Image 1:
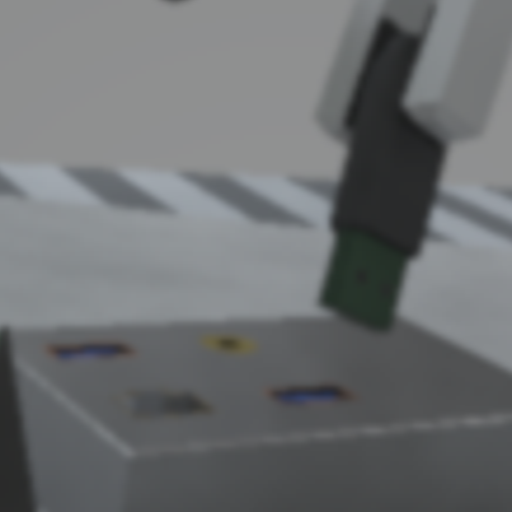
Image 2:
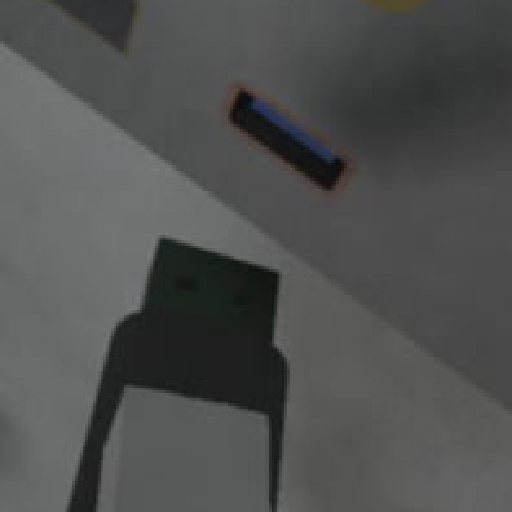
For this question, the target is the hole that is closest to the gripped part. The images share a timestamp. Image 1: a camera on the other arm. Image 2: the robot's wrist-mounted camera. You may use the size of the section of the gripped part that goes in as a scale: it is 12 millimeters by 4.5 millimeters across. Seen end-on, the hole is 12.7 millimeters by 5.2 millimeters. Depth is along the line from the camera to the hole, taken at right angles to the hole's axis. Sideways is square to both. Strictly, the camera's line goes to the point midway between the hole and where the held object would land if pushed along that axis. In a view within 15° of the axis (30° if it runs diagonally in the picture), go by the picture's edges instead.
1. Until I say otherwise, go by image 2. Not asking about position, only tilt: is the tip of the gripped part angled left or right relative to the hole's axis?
Left

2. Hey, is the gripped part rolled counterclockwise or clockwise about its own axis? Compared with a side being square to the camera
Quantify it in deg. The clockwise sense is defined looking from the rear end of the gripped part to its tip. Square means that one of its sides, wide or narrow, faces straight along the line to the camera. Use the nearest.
Clockwise, 8.9°

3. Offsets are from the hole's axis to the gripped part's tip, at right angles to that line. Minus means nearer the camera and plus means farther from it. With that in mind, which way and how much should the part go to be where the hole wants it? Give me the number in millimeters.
-4.9 mm

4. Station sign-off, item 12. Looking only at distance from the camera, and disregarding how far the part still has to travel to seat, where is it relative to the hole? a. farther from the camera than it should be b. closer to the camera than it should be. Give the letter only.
a

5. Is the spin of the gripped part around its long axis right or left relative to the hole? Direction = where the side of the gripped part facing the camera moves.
Left

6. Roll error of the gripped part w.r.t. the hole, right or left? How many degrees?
Left, 4.6°

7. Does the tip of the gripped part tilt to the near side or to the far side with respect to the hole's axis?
Far side

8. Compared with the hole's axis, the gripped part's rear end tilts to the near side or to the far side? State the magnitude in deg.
Near side, 21.9°
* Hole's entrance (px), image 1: (311, 394)
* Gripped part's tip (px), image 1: (354, 319)
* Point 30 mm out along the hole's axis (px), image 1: (339, 202)
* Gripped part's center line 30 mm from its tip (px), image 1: (403, 131)
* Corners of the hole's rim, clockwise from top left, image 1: (266, 391), (335, 386), (354, 397), (284, 403)
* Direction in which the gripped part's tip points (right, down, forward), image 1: [-0.25, 0.96, -0.14]
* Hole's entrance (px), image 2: (286, 140)
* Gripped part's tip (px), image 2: (214, 269)
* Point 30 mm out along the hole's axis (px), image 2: (107, 353)
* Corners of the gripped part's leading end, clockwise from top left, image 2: (160, 233), (281, 270), (267, 303), (148, 268)
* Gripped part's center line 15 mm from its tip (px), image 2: (196, 380)
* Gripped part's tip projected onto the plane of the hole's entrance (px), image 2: (286, 181)
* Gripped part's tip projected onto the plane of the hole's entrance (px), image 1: (340, 405)

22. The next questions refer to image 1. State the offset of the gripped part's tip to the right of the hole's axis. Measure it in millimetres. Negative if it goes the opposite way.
4.6

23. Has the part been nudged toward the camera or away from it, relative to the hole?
Toward it
